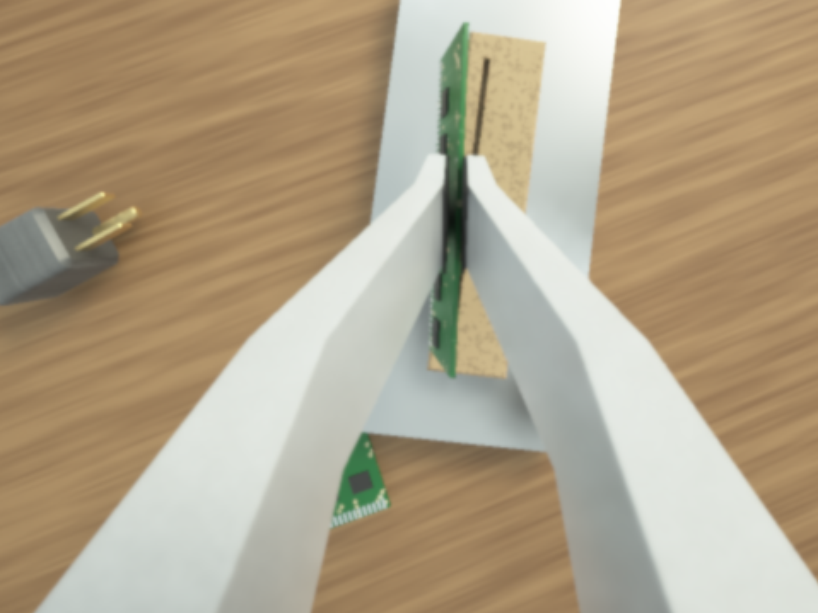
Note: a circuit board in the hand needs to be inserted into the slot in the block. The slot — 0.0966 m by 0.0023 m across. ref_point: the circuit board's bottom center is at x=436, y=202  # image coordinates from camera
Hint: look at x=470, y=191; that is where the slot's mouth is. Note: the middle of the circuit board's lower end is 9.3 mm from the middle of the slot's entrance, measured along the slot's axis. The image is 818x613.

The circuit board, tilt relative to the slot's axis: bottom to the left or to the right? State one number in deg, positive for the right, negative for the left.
-14

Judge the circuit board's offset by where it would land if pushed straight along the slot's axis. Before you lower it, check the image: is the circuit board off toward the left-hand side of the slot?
Yes

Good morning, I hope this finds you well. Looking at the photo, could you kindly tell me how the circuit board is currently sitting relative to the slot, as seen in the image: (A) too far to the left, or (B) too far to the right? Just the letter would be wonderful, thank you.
A

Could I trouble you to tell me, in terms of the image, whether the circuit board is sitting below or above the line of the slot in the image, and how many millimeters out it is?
Below, 5 mm

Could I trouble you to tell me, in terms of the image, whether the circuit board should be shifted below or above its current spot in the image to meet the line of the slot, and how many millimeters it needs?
Above, 5 mm

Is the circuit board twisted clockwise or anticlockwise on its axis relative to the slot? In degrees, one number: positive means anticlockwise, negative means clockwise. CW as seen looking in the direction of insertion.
5

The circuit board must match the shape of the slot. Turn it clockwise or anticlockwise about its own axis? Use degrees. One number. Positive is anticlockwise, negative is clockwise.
-5
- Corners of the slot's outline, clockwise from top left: x=483, y=62, x=489, y=63, x=457, y=322, x=450, y=322
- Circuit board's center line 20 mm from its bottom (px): x=450, y=199
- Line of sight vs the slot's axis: 5°
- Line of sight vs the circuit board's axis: 12°
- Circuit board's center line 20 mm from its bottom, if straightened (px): x=433, y=198
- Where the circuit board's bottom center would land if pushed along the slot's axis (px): x=437, y=204
